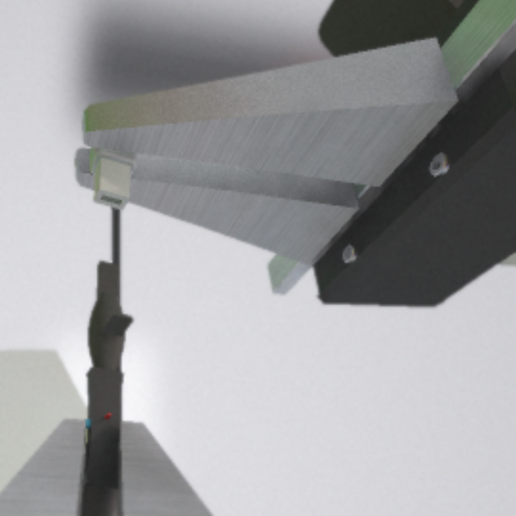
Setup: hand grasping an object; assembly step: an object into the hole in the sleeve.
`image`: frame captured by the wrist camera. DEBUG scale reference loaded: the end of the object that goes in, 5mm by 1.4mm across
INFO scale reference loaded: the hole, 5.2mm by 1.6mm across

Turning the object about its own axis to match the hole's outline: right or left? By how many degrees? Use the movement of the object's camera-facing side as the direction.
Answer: Unclear from this view: probably between 15° left and 14° right. I'd look again from closer, or from another side.
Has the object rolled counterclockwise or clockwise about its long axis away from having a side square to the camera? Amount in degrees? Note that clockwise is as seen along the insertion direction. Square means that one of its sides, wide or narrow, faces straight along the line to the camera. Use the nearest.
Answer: Unclear from this view: somewhere between 30° clockwise and 1° clockwise. I'd look again from closer, or from another side.
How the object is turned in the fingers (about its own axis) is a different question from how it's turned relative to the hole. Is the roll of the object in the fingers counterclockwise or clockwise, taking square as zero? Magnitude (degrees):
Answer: Can't tell exactly from this view: somewhere between 39° clockwise and 10° clockwise. A closer look or another angle would help.
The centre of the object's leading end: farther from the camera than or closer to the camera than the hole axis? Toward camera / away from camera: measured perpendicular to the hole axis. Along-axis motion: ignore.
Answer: Closer
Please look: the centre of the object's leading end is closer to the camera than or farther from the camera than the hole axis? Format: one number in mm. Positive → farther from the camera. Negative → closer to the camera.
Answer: -2.1
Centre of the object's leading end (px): (108, 264)
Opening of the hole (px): (111, 199)
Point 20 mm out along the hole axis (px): (108, 268)
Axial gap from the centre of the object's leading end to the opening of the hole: 20.6 mm
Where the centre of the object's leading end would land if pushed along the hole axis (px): (111, 193)
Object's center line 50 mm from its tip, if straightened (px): (101, 472)
